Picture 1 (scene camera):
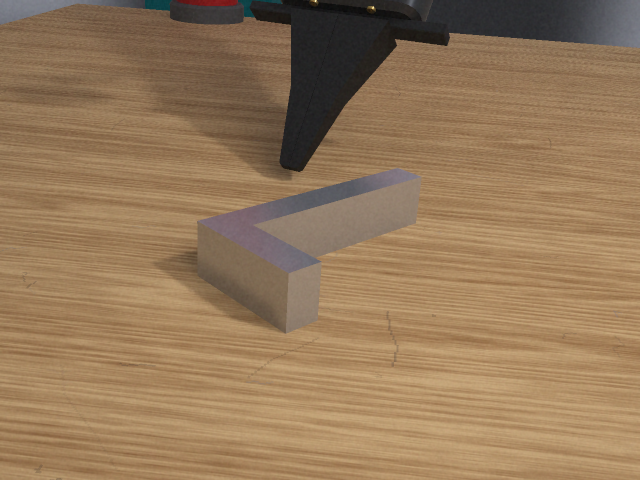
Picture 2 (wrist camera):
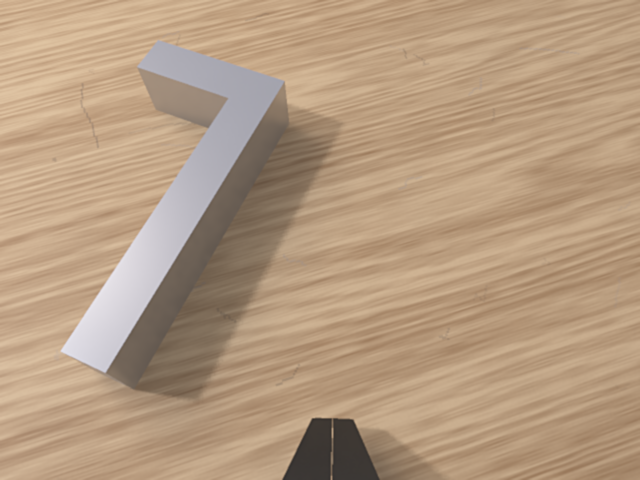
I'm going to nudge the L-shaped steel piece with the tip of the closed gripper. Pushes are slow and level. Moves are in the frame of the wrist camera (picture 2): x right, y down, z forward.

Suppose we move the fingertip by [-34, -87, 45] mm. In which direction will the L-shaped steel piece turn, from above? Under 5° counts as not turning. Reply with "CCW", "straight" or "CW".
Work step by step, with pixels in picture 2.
The push goes from [332, 424] to [237, 146].
In picture 2, it goes mostly up.
The center of mass is at [196, 181]. Projected to the push's height, it's at [198, 187].
The push's line passes right of the center of mass.
Pushing up, right of the center of mass, turns it counterclockwise.
Answer: CCW
